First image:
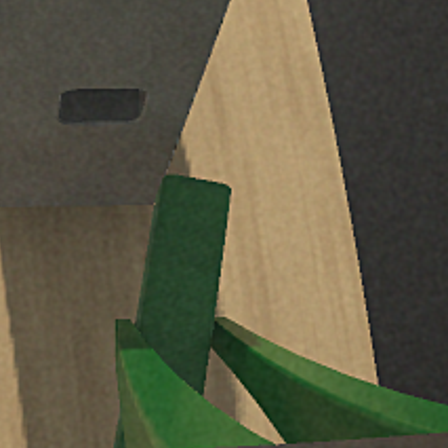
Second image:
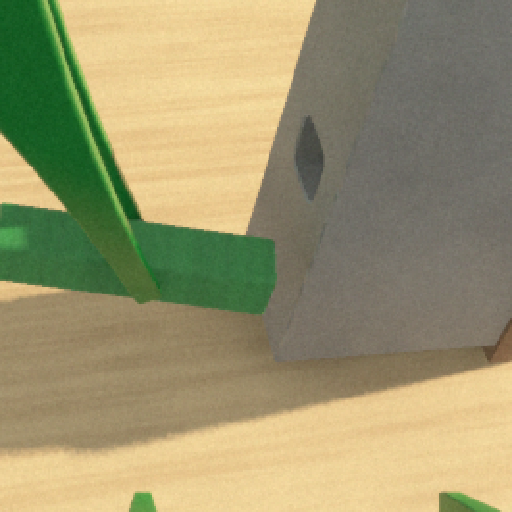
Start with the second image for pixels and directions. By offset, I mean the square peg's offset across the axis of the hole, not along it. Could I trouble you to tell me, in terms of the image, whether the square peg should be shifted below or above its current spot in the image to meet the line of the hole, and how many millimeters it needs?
Above, 24 mm
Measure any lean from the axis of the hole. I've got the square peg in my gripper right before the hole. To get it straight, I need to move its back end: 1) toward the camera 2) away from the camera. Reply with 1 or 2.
1
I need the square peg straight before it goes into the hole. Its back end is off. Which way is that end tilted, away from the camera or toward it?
Away from the camera.
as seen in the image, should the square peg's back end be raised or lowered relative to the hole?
it should be lowered.
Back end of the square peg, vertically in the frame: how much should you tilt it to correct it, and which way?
10.8°, down
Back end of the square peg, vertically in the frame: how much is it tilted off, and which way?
10.8°, up
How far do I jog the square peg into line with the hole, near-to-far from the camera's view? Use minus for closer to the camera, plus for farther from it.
-1 mm
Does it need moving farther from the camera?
No.
